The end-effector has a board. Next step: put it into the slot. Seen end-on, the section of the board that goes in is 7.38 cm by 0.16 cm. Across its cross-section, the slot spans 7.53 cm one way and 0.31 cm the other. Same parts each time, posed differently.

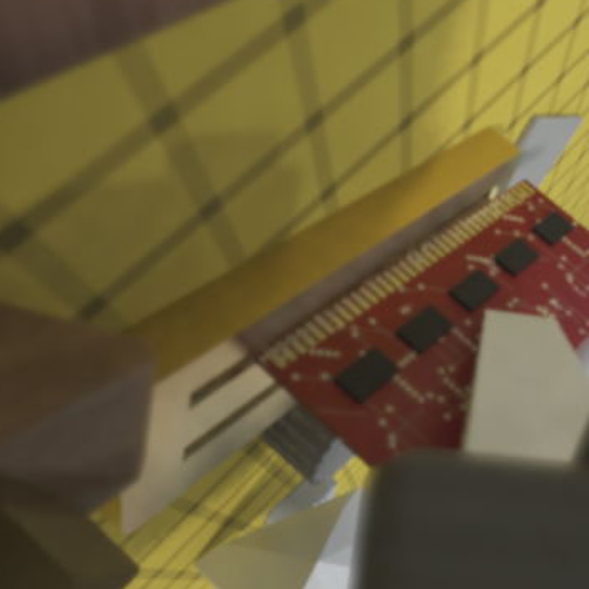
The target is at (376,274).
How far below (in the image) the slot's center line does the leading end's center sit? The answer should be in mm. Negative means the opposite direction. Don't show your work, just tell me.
-7

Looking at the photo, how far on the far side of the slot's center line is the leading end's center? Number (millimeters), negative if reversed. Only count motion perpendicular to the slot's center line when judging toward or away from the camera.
+6
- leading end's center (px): (415,251)
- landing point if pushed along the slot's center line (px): (411,248)
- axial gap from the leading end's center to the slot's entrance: 1 mm

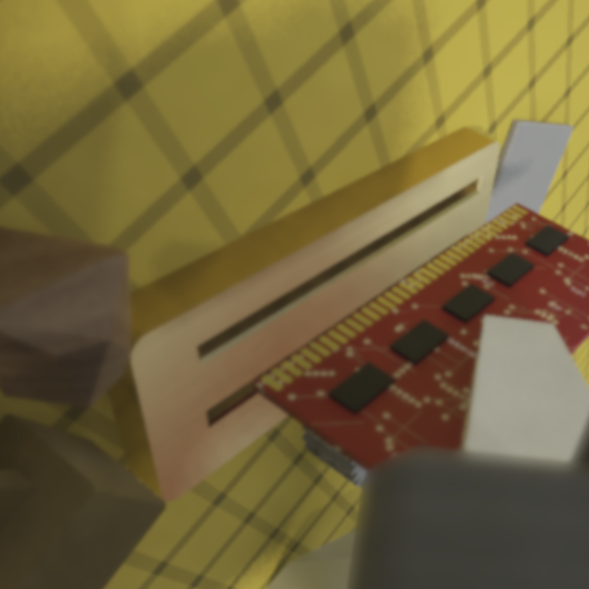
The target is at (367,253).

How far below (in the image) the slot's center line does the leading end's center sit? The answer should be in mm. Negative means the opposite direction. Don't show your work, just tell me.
0

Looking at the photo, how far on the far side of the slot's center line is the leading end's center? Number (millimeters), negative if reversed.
0
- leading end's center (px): (408,278)
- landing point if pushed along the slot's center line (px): (367,253)
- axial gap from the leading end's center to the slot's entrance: 10 mm

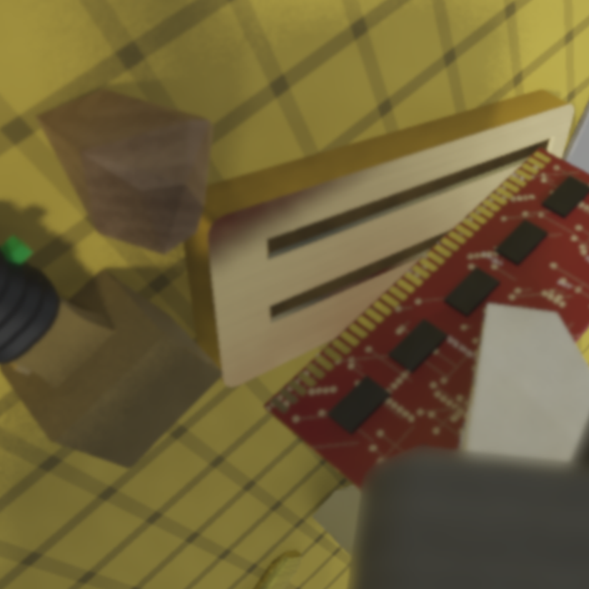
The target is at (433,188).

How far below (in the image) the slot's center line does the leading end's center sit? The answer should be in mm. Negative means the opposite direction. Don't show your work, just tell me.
+14

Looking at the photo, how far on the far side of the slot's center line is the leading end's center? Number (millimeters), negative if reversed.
-10
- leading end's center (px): (416,264)
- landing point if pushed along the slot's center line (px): (368,227)
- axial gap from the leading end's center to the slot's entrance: 14 mm

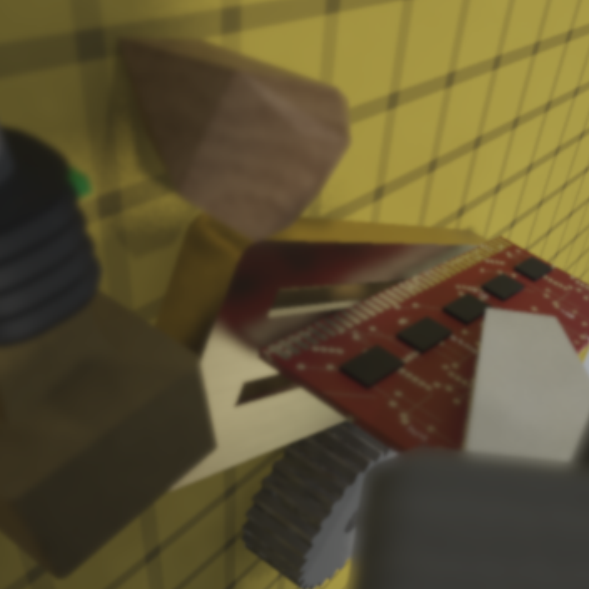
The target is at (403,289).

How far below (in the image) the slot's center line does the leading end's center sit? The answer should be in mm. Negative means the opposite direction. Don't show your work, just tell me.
-1

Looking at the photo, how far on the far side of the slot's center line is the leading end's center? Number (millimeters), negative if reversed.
-3
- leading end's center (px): (406,282)
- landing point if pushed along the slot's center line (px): (402,280)
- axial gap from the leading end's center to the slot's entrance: 1 mm

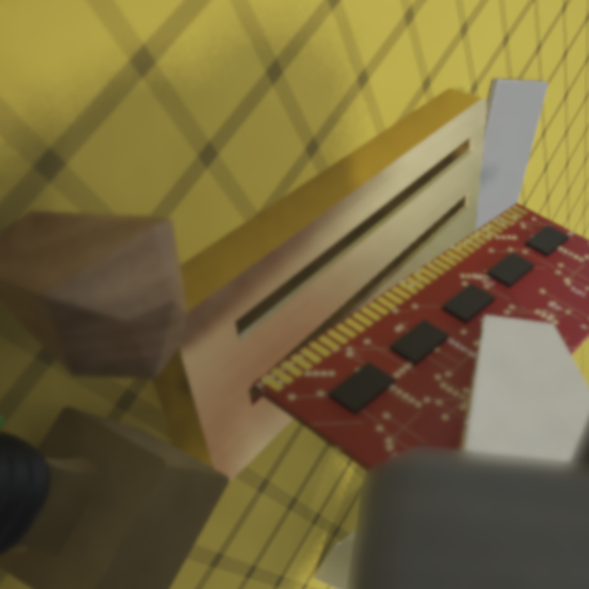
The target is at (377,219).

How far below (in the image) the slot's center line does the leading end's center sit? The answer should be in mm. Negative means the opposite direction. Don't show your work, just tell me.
+8

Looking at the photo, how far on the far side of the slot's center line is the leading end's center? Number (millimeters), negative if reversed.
-2
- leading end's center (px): (408,278)
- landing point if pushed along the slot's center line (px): (357,257)
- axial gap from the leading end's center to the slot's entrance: 11 mm

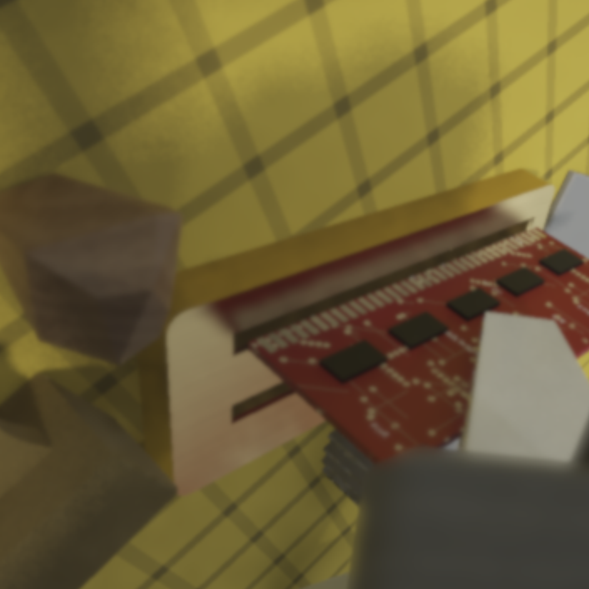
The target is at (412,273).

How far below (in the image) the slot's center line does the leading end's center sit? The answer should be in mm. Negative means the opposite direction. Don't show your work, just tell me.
0

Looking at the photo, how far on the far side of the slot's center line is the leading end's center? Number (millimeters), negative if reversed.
0
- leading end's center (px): (419,276)
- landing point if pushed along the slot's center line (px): (413,272)
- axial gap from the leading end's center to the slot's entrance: 1 mm

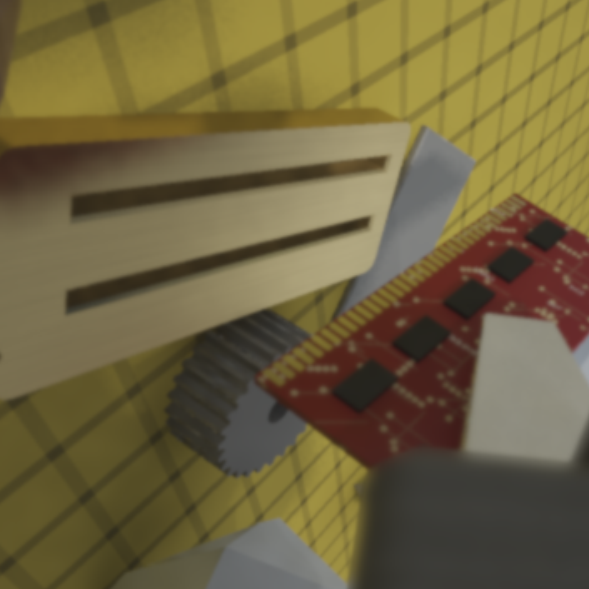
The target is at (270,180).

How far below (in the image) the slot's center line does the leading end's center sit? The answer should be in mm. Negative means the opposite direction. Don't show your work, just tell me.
+2

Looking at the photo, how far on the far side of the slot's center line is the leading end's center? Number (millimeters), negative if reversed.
+8
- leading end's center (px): (408,269)
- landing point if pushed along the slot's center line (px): (288,201)
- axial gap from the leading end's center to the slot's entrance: 29 mm

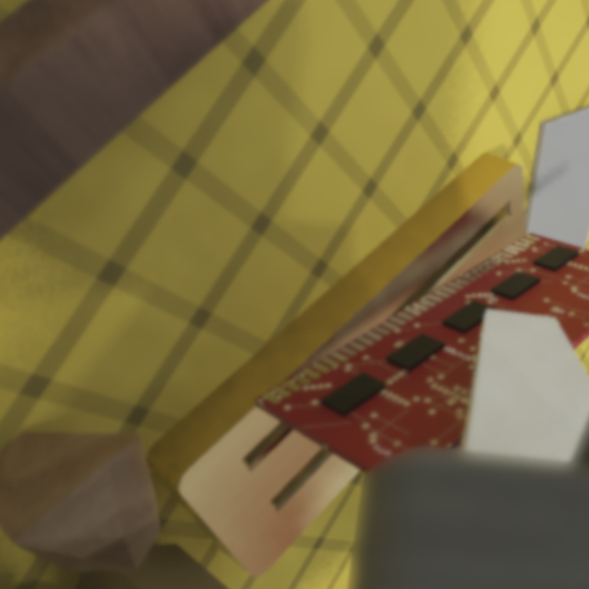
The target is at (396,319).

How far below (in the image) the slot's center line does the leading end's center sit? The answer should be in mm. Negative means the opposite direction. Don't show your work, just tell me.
-4

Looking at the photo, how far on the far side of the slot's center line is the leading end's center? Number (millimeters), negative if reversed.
+1
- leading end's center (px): (416,304)
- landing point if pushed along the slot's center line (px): (408,300)
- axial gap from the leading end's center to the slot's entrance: 2 mm
